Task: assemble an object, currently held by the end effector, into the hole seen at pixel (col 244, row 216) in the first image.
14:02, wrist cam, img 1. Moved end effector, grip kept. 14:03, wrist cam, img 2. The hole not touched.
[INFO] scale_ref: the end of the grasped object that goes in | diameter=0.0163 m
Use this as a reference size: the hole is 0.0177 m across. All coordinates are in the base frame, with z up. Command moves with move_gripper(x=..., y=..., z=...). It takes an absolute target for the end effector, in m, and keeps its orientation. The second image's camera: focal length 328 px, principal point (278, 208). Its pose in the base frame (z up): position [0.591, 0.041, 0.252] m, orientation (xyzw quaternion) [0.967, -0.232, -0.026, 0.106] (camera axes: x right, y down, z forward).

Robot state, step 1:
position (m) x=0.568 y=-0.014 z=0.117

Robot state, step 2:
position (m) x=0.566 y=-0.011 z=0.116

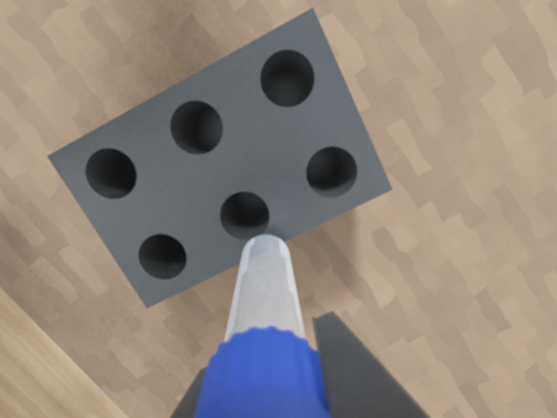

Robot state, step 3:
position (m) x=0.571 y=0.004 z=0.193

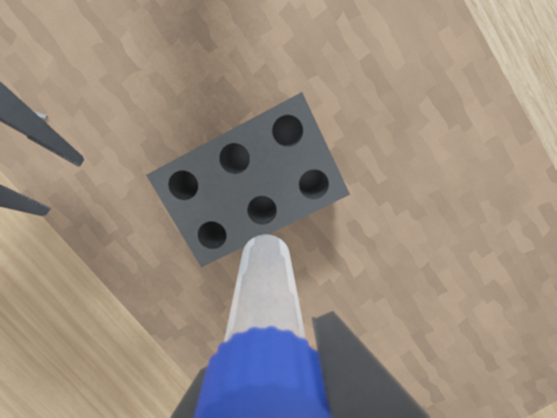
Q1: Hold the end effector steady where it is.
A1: move_gripper(x=0.571, y=0.004, z=0.193)

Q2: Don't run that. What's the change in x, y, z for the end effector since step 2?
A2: x=0.005 y=0.015 z=0.077
